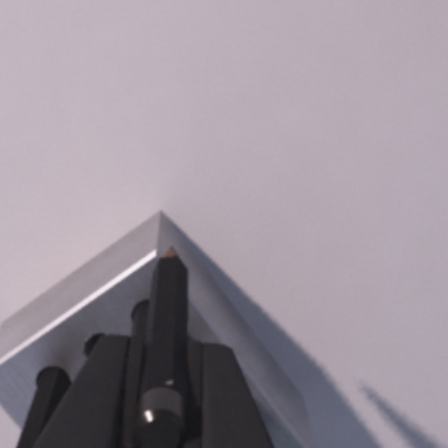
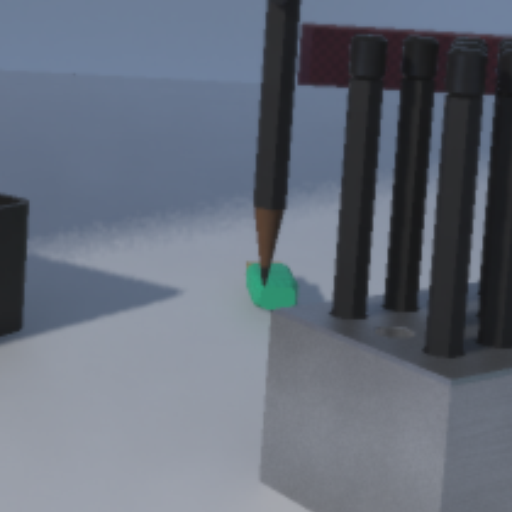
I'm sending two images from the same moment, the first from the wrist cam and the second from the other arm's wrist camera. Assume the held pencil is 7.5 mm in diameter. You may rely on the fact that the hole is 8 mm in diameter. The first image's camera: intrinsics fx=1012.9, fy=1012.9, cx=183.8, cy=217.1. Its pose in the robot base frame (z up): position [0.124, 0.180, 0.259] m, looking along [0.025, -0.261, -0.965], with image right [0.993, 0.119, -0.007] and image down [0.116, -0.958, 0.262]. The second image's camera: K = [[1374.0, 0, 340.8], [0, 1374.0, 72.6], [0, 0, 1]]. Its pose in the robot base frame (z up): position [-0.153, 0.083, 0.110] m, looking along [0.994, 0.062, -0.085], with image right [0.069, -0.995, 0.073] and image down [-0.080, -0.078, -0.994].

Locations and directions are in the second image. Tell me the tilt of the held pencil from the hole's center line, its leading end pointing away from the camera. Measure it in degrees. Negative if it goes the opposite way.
0
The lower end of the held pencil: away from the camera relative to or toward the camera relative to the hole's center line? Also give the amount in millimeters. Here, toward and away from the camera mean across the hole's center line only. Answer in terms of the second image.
15.3 mm away
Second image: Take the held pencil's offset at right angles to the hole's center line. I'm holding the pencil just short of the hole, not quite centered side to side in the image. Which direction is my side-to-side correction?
Rightward.
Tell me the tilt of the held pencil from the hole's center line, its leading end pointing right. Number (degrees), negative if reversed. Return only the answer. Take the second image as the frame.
0
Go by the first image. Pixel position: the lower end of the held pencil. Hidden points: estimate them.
(171, 248)
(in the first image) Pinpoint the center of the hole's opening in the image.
(100, 349)
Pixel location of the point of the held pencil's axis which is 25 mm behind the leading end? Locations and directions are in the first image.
(169, 284)
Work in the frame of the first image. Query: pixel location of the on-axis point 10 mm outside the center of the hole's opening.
(97, 366)
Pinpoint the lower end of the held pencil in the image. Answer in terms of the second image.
(264, 285)
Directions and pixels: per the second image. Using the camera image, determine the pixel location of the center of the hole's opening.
(394, 332)
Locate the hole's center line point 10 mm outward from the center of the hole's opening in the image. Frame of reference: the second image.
(398, 282)
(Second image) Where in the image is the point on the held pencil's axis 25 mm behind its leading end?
(272, 167)
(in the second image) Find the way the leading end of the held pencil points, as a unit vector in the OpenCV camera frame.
[-0.07, 0.99, 0.08]
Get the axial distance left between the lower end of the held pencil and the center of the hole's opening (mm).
3.6
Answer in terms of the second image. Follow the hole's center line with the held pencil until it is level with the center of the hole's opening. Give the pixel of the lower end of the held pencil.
(262, 302)
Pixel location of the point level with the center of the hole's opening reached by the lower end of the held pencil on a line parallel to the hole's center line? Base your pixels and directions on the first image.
(172, 243)
